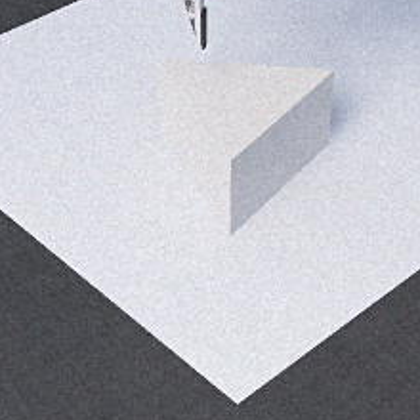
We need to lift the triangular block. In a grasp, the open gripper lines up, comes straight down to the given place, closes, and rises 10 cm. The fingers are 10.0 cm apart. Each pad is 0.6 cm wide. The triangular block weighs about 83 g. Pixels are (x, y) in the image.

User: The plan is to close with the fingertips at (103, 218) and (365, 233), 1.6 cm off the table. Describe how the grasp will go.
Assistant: The fingers miss it, and close on air.
